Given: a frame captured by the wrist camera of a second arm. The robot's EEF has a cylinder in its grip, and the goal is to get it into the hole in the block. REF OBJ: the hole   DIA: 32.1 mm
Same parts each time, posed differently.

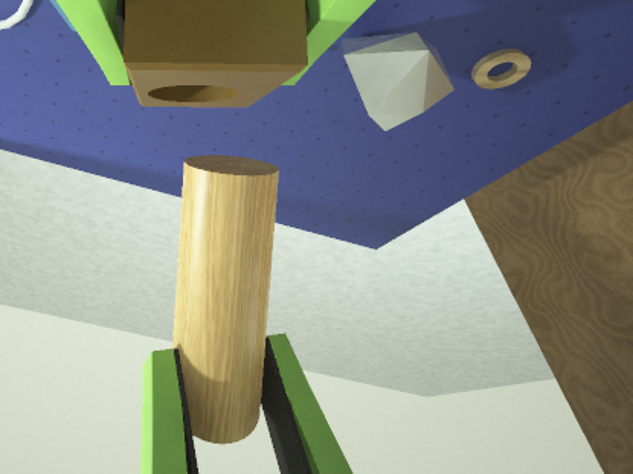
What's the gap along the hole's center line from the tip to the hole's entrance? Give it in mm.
24 mm

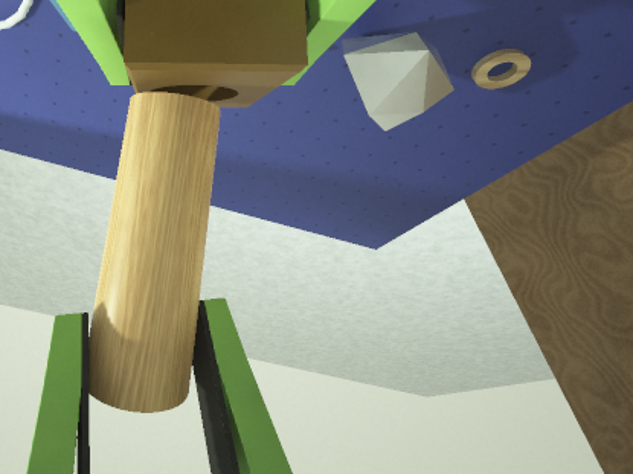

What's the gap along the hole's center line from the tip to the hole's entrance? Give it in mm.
5 mm

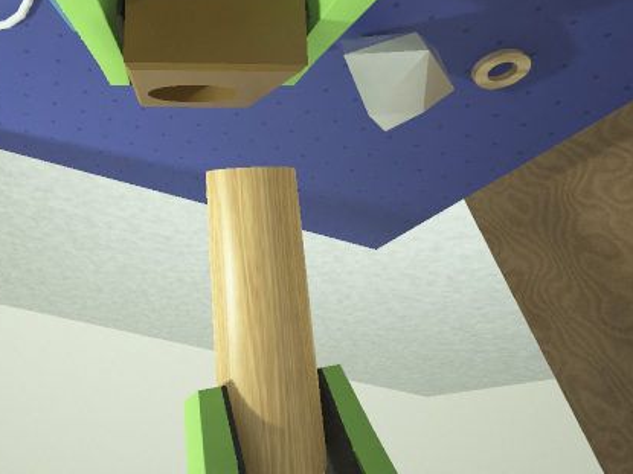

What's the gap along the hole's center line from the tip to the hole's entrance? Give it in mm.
27 mm

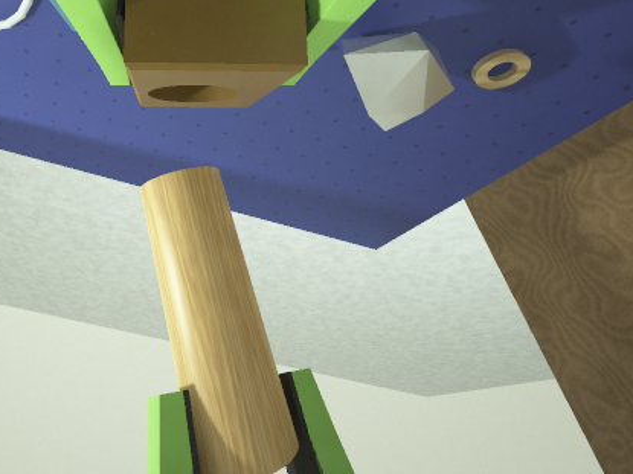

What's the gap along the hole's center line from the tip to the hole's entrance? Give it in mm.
31 mm
